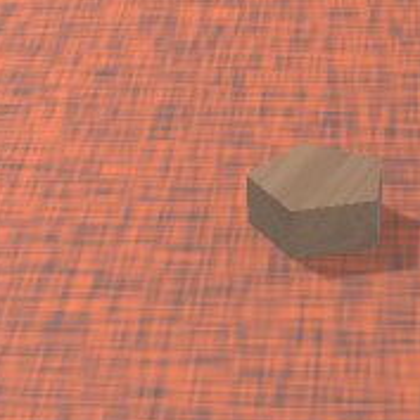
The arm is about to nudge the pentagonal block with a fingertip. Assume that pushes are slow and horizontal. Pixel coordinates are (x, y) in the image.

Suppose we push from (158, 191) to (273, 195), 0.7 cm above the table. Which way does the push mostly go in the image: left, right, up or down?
right

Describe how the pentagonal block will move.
It slides along with almost no turn.
